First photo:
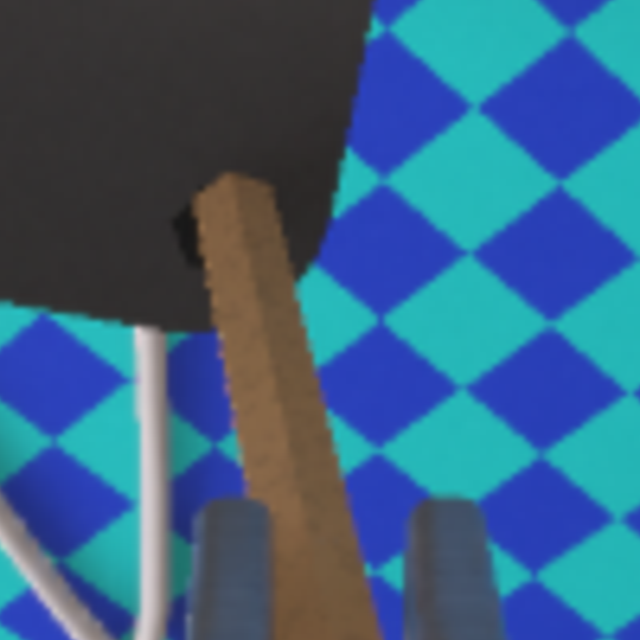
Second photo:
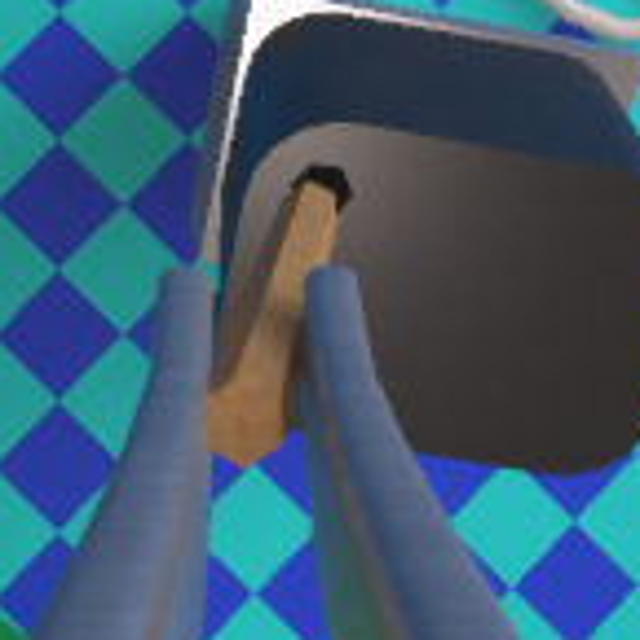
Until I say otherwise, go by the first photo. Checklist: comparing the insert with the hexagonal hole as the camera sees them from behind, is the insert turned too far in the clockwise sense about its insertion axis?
Yes
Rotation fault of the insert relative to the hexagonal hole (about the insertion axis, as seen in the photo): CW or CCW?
CW
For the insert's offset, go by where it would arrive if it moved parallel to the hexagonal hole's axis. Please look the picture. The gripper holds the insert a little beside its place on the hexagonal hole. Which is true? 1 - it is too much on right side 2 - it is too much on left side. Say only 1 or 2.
1
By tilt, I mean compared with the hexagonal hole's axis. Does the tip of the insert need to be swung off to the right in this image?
Yes.
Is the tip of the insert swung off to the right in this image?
No.
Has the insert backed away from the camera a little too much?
No
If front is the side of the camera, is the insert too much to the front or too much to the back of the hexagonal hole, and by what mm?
Too much to the front, 2 mm.
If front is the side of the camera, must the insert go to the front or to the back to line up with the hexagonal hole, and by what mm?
To the back, 2 mm.
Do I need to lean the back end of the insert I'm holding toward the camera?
Yes.
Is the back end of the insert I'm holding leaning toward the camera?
No.
